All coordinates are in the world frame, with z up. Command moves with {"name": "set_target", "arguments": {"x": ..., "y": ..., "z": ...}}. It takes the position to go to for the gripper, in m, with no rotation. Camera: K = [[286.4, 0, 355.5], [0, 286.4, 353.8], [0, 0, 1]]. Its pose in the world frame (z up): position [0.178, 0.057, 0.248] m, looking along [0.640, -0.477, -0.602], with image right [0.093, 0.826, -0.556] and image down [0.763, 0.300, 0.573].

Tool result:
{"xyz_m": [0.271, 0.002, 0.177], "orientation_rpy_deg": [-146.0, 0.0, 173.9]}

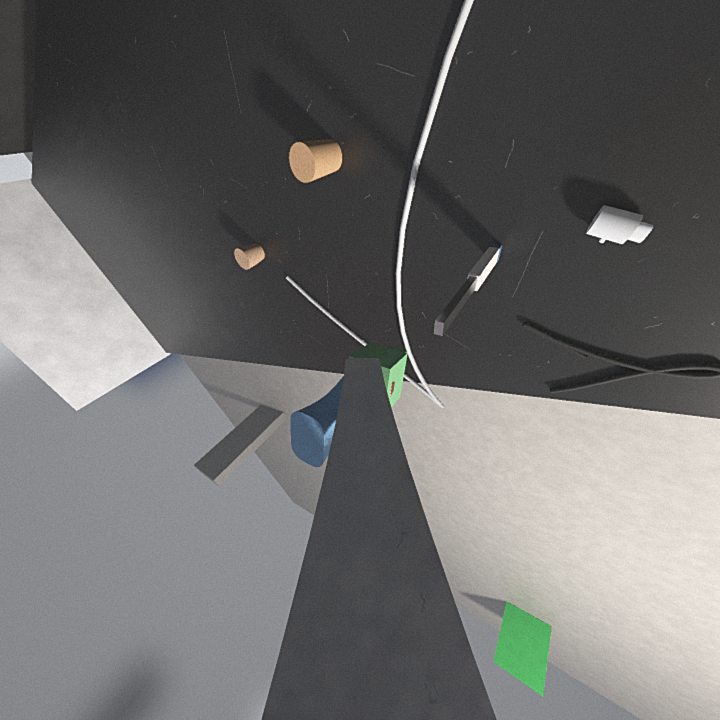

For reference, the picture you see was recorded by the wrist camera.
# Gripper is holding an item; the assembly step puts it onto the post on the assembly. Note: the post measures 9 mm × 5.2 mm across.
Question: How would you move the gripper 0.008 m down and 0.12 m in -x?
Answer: {"name": "set_target", "arguments": {"x": 0.151, "y": 0.002, "z": 0.169}}
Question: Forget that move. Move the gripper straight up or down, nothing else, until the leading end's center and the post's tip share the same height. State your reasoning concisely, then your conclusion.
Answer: Now at [0.271, 0.002, 0.177]
Move by [0.000, 0.000, -0.028]
x: 0.271 + 0.000 = 0.271
y: 0.002 + 0.000 = 0.002
z: 0.177 - 0.028 = 0.149
Answer: {"name": "set_target", "arguments": {"x": 0.271, "y": 0.002, "z": 0.149}}
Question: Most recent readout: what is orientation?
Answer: [-146.0, 0.0, 173.9]
